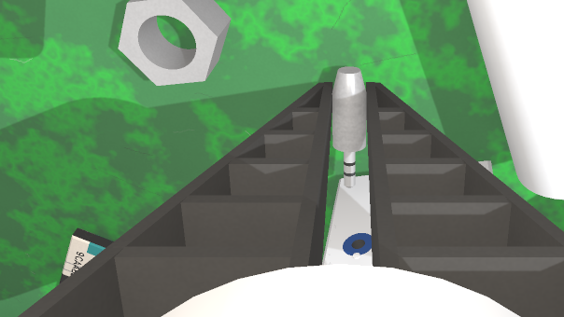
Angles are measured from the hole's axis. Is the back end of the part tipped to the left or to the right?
right
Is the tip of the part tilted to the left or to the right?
The tip is tilted to the left.
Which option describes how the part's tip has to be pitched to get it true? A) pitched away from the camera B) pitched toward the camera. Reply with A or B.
A
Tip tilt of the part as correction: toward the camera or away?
As correction, the tip should be tilted 5° away from the camera.
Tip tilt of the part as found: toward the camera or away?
As found, the tip is tilted 5° toward the camera.
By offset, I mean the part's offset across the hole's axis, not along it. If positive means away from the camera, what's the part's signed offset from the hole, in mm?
+23.8 mm
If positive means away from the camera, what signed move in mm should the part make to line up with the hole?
-23.8 mm
